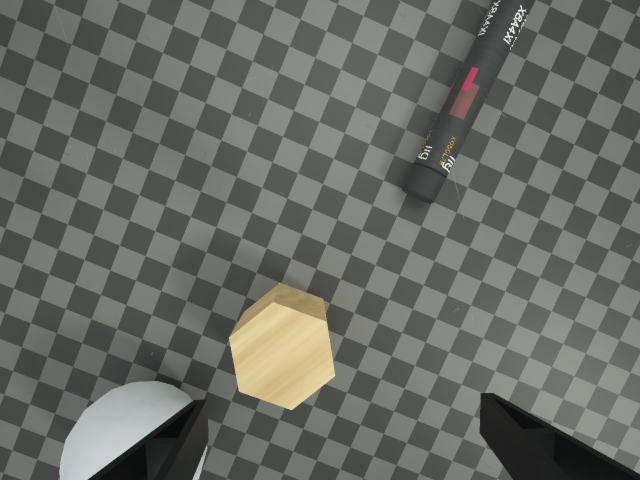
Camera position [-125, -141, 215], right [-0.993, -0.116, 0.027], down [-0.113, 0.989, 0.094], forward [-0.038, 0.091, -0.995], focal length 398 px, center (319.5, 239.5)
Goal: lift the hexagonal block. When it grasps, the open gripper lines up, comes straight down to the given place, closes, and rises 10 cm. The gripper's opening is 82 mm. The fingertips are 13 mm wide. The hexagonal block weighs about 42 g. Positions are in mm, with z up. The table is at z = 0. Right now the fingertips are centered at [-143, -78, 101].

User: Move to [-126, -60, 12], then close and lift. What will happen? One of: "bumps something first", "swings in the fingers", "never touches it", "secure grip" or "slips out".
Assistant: secure grip
